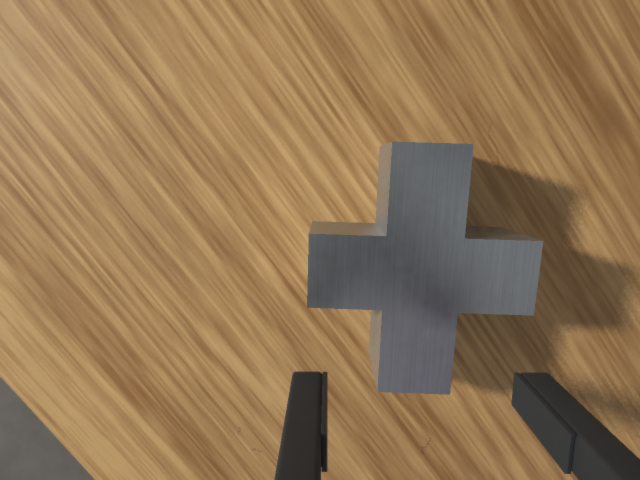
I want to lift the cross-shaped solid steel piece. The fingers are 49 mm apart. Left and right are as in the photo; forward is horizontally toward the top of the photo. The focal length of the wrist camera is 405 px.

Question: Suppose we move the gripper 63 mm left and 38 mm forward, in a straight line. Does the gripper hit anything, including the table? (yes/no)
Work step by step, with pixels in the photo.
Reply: Path of the gripper's tip: [419, 387] to [177, 248]
Height above the table: 62 mm to 62 mm
Nothing is in the way.
Answer: no
